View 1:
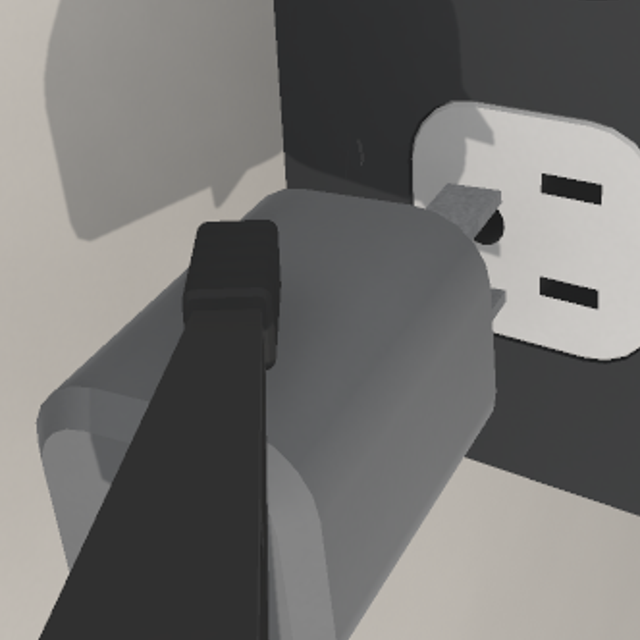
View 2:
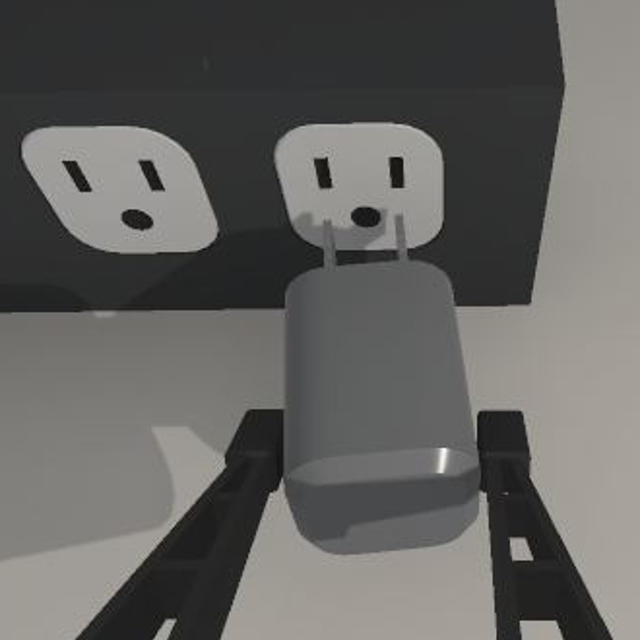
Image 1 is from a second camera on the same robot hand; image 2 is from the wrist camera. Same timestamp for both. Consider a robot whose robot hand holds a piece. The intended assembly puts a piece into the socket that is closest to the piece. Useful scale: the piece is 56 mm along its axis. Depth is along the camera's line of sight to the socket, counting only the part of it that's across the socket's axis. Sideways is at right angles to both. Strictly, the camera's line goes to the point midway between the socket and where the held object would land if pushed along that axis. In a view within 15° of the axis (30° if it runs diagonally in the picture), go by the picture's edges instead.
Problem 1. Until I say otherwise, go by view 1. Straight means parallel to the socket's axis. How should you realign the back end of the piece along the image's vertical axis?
Tilt it up
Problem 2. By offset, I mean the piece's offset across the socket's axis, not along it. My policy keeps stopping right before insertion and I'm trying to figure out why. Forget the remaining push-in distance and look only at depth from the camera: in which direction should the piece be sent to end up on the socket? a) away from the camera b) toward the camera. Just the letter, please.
b
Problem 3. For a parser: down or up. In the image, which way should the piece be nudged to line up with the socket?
down
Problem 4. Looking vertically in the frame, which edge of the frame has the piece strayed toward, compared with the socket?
The top edge
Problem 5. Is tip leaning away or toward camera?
away
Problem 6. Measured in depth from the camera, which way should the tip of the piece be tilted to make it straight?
Toward the camera
